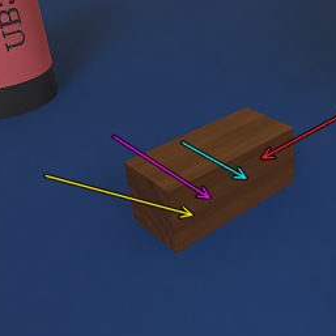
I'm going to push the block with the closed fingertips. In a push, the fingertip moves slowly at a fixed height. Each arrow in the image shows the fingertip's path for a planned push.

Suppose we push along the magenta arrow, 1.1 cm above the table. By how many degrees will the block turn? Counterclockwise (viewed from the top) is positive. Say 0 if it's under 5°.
51
